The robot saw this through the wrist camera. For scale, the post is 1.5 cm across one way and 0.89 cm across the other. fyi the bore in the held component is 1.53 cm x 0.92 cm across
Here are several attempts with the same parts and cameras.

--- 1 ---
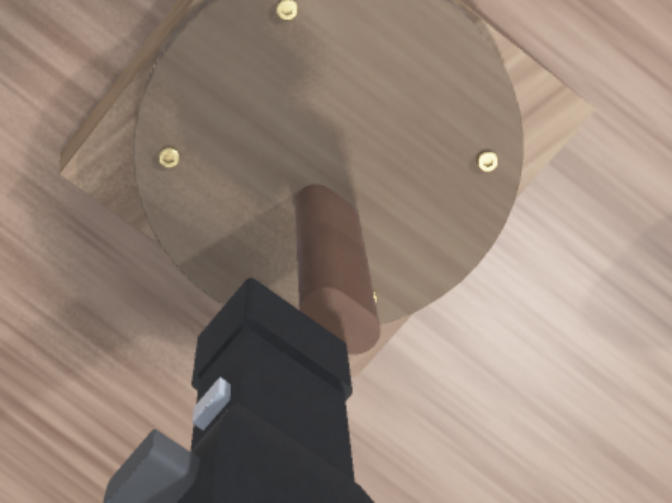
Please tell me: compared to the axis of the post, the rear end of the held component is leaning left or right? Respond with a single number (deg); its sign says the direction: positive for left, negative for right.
0

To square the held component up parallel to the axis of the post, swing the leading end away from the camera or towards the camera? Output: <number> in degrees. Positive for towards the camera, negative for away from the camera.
0

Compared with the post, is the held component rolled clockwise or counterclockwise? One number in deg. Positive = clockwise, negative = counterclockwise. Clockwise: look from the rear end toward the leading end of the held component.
0

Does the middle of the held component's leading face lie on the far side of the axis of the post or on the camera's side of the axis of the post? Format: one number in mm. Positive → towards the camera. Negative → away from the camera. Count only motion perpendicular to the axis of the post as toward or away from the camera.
-3.1
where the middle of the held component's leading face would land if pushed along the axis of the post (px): (272, 341)
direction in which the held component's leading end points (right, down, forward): [-0.01, -0.26, 0.97]

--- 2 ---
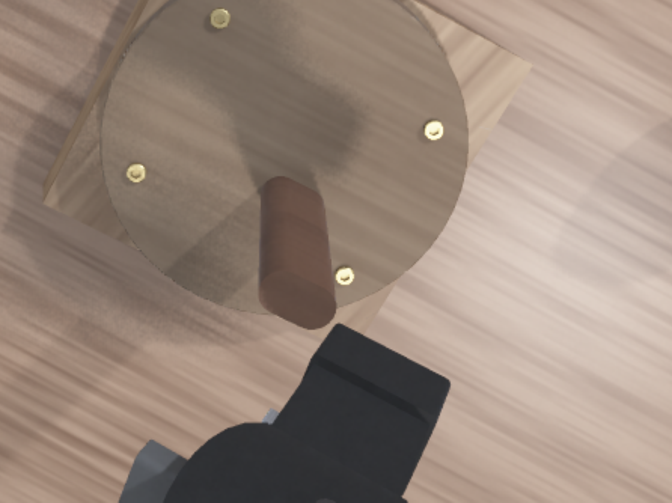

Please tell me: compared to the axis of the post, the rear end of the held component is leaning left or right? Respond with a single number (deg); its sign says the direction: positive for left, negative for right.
18

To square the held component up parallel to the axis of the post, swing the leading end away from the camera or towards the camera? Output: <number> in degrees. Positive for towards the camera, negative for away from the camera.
10

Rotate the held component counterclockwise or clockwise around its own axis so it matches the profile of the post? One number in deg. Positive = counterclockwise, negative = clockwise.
-8

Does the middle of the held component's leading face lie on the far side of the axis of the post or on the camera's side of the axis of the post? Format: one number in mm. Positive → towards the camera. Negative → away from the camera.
-9.0
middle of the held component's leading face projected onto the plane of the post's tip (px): (368, 337)
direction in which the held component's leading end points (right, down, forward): [0.31, -0.13, 0.94]

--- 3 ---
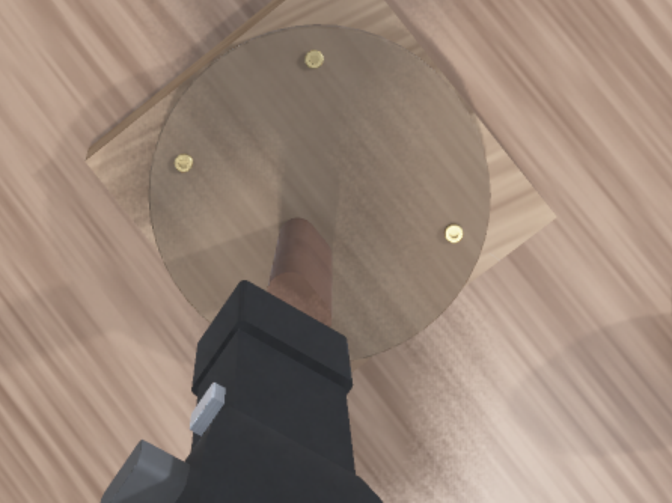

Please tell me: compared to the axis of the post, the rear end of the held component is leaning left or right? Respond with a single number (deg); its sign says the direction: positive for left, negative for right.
-5

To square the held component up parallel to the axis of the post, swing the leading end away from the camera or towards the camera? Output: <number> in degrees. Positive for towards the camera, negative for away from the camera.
-10

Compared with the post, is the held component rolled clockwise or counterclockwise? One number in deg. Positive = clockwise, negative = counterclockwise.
-19

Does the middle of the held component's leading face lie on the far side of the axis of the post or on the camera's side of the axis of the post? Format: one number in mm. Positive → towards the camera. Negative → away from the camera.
2.1
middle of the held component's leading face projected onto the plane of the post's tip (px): (280, 293)
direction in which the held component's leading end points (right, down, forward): [-0.01, -0.26, 0.97]

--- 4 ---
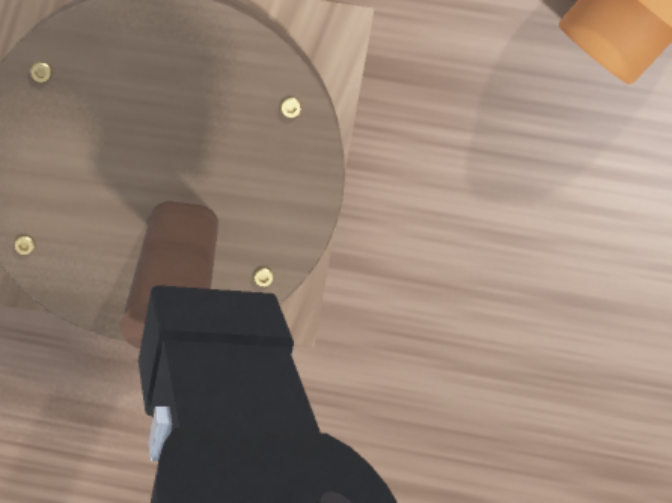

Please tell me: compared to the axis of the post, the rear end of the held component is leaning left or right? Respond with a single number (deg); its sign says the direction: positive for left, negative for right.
-12

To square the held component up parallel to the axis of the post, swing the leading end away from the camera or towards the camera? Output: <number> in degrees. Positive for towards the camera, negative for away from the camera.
-1

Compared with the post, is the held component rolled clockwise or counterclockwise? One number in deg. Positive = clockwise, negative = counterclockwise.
3

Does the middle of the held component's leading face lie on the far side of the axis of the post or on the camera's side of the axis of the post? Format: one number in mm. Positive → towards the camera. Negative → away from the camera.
5.8
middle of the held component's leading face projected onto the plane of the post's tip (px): (210, 305)
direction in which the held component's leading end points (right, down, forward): [-0.21, -0.31, 0.93]

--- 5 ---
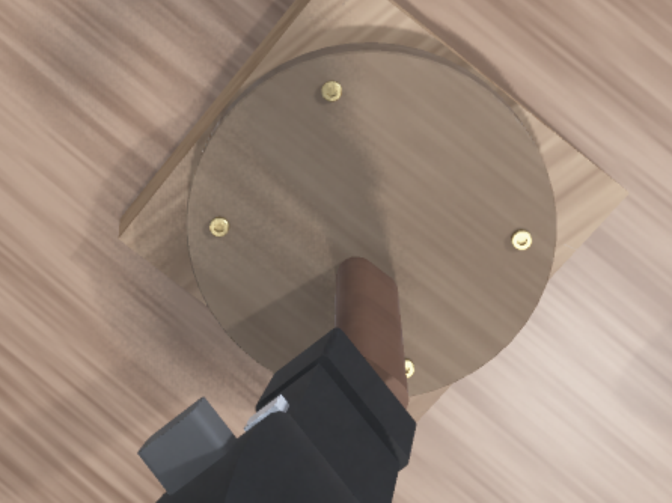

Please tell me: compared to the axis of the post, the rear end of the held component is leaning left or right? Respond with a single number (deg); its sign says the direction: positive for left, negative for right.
8

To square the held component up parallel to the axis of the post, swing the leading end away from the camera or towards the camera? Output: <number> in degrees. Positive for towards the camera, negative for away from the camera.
7

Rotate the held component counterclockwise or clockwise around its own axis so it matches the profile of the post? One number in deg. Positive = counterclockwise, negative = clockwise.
11

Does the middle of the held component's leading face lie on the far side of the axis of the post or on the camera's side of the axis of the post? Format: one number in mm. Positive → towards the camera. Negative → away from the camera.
3.4
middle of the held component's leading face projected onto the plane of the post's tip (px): (344, 371)
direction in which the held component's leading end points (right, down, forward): [0.21, -0.08, 0.97]

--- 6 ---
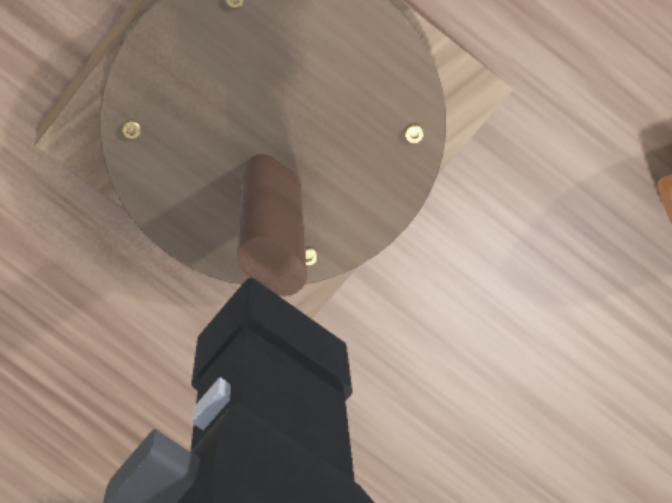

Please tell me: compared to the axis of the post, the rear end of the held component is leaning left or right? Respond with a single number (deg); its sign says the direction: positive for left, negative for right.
0

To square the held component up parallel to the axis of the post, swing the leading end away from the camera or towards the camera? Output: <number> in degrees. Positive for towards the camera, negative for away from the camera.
0

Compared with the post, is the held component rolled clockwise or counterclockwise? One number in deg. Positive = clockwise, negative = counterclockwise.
0

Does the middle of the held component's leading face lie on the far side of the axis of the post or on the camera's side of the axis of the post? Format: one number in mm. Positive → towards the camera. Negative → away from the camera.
0.0
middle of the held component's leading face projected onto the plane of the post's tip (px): (272, 266)
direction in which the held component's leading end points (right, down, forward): [-0.01, -0.26, 0.97]

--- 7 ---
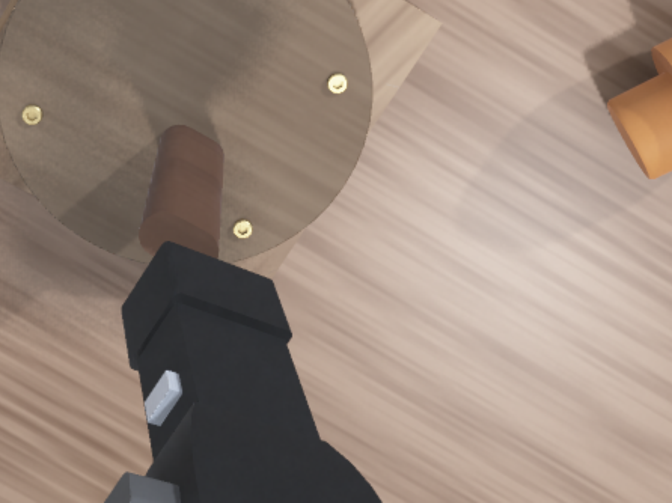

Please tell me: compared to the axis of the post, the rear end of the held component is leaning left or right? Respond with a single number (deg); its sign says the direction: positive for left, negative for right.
-13

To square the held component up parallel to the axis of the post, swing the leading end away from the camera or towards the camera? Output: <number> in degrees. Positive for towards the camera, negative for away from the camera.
-8

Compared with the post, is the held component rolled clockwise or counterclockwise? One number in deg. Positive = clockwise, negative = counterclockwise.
0

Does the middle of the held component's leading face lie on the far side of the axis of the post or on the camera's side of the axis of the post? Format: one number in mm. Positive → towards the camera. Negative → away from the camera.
-1.8
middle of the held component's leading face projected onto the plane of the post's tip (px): (201, 255)
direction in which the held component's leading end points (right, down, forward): [-0.23, -0.42, 0.88]
